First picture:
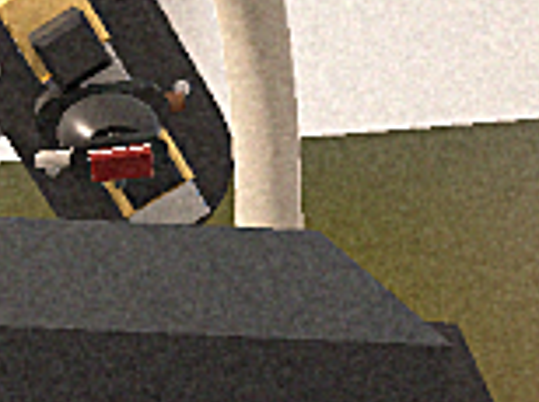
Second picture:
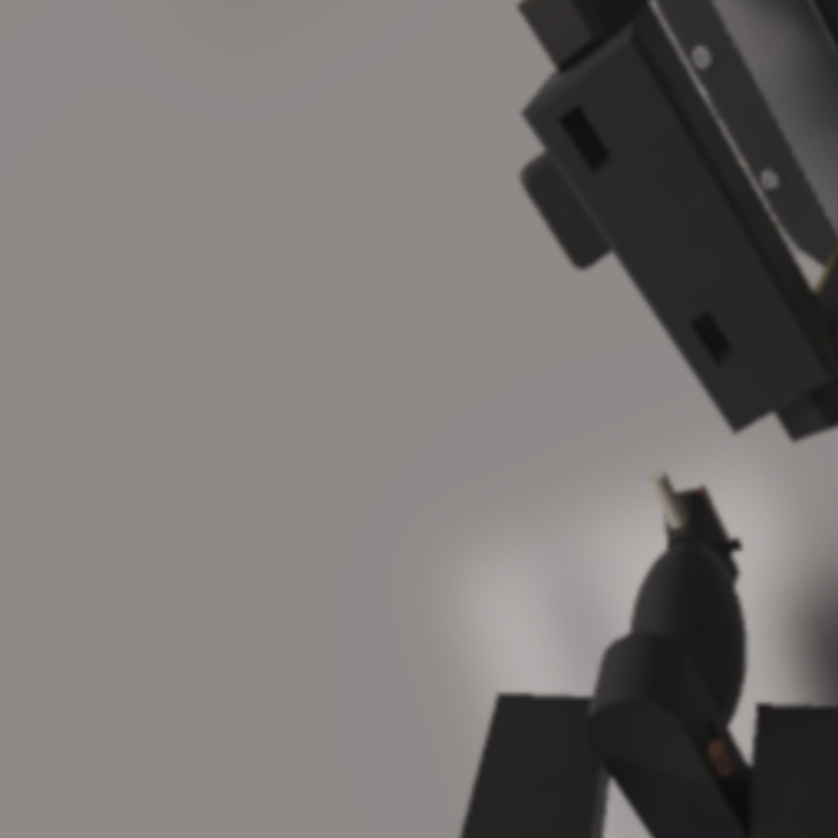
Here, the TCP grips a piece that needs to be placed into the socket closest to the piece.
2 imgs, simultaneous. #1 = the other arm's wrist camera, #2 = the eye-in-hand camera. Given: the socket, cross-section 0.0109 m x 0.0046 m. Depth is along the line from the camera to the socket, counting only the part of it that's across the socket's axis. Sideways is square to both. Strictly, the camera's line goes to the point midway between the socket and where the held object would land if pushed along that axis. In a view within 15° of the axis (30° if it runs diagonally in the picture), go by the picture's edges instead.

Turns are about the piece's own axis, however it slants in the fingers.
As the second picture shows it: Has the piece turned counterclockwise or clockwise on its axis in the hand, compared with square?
Counterclockwise

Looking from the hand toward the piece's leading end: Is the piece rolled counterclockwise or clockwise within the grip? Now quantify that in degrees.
Counterclockwise, 26°

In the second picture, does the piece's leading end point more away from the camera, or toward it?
Away

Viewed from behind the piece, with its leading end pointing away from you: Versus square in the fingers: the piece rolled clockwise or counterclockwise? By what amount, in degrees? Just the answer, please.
Counterclockwise, 26°
